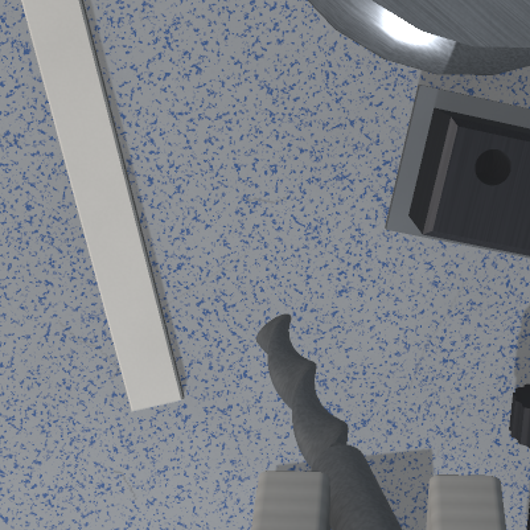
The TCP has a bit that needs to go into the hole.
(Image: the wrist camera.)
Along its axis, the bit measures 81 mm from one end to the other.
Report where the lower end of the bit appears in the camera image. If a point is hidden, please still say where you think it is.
(273, 328)

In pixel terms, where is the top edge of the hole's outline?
(493, 149)

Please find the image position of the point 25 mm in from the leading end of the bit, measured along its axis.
(305, 397)

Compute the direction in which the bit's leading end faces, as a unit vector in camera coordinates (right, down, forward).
[-0.27, -0.30, 0.92]

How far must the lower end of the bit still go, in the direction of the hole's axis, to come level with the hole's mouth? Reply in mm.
81.8 mm

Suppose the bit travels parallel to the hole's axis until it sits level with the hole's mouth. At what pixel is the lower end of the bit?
(269, 227)

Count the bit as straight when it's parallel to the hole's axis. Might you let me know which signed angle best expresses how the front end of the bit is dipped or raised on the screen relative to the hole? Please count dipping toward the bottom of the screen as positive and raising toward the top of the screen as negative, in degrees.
-6.5°

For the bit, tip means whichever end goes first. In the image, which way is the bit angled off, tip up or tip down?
Tip up

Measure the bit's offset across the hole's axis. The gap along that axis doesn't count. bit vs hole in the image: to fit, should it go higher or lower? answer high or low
high

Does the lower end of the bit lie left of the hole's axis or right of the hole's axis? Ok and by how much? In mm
left, 58.7 mm

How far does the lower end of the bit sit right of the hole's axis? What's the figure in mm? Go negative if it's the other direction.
-58.7
